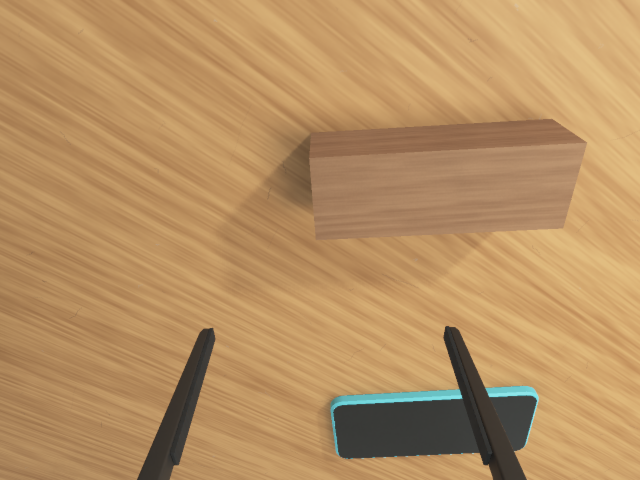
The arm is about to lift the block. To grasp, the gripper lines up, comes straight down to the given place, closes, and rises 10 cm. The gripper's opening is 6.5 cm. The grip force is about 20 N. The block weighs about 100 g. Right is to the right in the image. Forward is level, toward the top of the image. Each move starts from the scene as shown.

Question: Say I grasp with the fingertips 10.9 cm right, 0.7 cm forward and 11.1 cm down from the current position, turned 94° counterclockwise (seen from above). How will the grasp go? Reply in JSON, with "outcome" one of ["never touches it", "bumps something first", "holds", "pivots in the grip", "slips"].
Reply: {"outcome": "holds"}

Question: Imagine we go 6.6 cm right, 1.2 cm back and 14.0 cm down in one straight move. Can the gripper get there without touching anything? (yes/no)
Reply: no

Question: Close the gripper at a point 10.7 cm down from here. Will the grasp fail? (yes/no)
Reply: yes

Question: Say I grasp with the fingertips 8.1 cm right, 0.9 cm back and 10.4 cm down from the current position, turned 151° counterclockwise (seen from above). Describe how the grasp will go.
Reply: A finger hits the block on the way in.

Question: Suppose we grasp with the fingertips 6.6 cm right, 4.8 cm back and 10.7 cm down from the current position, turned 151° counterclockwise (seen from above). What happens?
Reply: The fingers miss it, and close on air.

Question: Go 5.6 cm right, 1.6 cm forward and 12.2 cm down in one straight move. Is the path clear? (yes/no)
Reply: no
